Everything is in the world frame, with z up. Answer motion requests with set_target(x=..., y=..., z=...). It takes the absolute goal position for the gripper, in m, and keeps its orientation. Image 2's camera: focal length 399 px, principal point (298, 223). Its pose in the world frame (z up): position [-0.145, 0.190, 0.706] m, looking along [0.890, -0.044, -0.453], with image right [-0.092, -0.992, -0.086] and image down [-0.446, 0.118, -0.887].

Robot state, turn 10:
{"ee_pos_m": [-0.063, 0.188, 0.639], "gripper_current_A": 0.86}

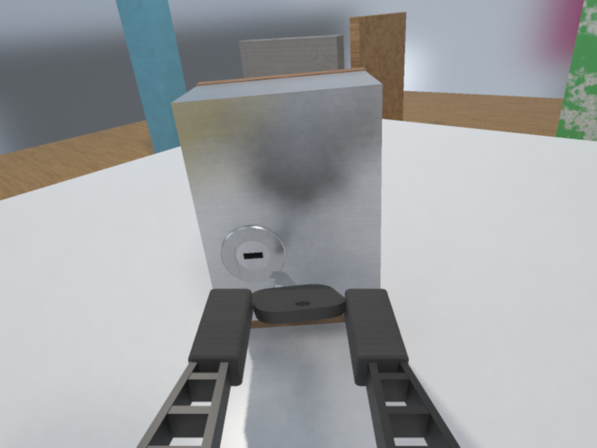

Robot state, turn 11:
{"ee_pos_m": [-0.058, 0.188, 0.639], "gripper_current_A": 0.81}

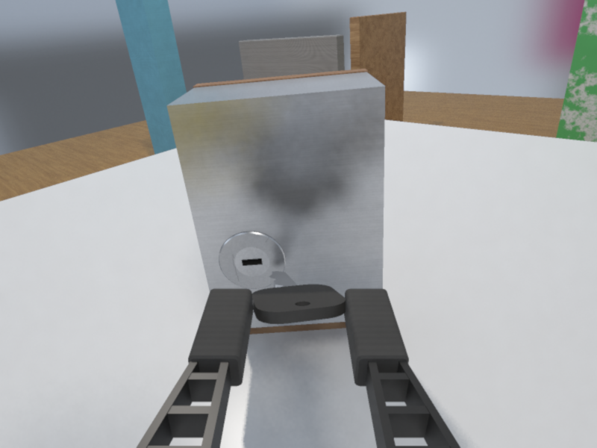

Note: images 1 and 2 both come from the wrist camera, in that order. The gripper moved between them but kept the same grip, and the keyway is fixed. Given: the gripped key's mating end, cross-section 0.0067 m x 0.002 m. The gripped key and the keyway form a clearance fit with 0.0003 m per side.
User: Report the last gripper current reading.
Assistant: 0.81 A

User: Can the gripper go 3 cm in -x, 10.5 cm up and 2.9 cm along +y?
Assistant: set_target(x=-0.088, y=0.217, z=0.744)

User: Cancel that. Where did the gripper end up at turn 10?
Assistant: [-0.063, 0.188, 0.639]

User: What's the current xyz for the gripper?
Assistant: [-0.058, 0.188, 0.639]

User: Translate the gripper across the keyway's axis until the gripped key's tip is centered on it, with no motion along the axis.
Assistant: set_target(x=-0.057, y=0.196, z=0.643)
